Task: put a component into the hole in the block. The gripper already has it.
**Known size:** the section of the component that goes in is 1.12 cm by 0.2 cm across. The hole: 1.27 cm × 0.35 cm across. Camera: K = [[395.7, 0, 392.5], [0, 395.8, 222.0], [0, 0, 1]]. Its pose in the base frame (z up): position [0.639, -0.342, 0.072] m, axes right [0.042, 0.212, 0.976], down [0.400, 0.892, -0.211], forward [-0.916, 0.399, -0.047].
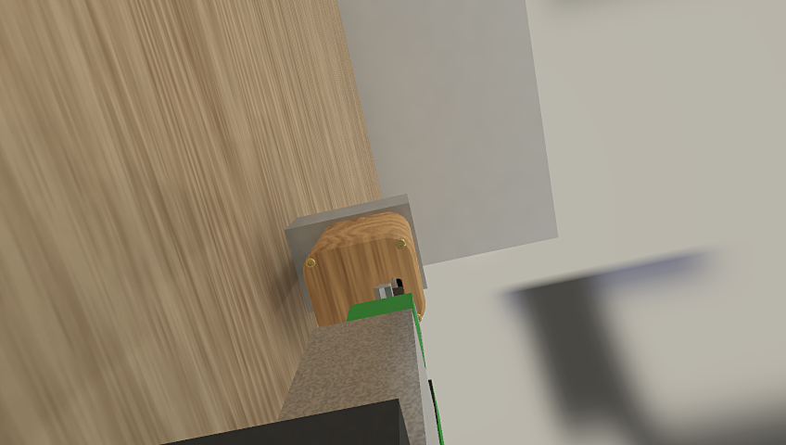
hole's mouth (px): (400, 291)
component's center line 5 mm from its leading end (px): (395, 292)
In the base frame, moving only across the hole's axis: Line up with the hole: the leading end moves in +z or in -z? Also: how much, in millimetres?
+z, 0.9 mm
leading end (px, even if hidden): (396, 289)
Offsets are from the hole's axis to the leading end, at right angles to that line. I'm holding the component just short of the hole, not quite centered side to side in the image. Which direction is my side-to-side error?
Leftward.
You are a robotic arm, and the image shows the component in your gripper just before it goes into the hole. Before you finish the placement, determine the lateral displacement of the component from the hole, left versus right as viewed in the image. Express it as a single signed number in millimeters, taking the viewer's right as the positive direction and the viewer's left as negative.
-1.9 mm
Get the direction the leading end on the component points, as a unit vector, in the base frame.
[-0.96, 0.27, 0.00]
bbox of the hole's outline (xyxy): [394, 278, 406, 303]
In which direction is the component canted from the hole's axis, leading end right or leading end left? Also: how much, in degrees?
right, 1°
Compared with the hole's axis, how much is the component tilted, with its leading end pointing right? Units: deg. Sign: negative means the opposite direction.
1
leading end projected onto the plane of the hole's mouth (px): (395, 280)
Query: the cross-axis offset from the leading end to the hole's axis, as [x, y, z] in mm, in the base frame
[1.0, 5.3, 0.9]
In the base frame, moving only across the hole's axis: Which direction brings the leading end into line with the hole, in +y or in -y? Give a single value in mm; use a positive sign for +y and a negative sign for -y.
5.3
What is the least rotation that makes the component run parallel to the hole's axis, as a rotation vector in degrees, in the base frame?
[0, 0, 5]
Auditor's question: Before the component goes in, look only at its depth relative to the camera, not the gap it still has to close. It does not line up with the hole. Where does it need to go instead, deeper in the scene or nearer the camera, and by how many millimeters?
Deeper in the scene, 5.1 mm
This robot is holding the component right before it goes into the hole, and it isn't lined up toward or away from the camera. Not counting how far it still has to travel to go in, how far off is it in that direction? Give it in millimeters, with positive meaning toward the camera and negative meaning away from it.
+5.1 mm
